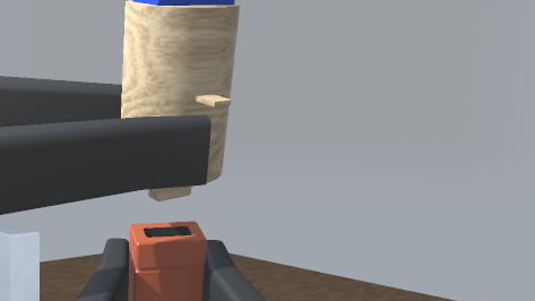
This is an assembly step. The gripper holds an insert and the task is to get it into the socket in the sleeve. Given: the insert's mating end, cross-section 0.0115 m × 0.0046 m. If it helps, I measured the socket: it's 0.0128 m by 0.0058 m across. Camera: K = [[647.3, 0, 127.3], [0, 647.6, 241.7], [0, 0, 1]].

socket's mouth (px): (167, 231)
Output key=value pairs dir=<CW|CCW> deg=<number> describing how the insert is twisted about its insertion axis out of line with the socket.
dir=CCW deg=26
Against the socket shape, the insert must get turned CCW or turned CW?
CW
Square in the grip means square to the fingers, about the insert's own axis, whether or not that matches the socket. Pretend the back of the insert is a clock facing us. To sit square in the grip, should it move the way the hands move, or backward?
It should move the way the hands move, 26°.
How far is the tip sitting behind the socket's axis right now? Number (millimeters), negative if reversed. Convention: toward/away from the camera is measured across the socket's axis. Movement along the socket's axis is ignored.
+4.8
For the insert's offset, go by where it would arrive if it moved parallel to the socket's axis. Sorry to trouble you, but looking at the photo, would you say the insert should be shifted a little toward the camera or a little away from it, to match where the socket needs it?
toward
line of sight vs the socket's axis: 64°
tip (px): (169, 195)
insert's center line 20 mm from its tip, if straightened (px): (173, 124)
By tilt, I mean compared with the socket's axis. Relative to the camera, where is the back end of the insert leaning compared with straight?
Away from the camera
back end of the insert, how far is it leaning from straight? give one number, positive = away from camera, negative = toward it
+3°
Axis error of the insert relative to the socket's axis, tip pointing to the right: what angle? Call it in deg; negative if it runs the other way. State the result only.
-1
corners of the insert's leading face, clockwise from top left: (148, 196), (180, 190), (190, 195), (158, 201)
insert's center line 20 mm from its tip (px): (175, 124)
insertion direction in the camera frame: [-0.02, 0.89, 0.45]
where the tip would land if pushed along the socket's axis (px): (168, 224)
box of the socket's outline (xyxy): [142, 226, 192, 237]
